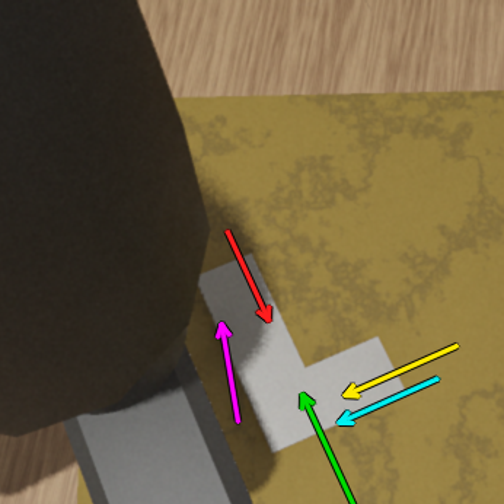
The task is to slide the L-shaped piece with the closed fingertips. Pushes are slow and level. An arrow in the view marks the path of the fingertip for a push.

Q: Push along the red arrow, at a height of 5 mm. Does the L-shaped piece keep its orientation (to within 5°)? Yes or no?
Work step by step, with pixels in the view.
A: The push goes from (227, 231) to (268, 320).
In the view, it goes mostly down.
The center of mass is at (288, 360).
The push's line passes through the center of mass.
Pushing down, through the center of mass, slides it with almost no turn.
Answer: Yes
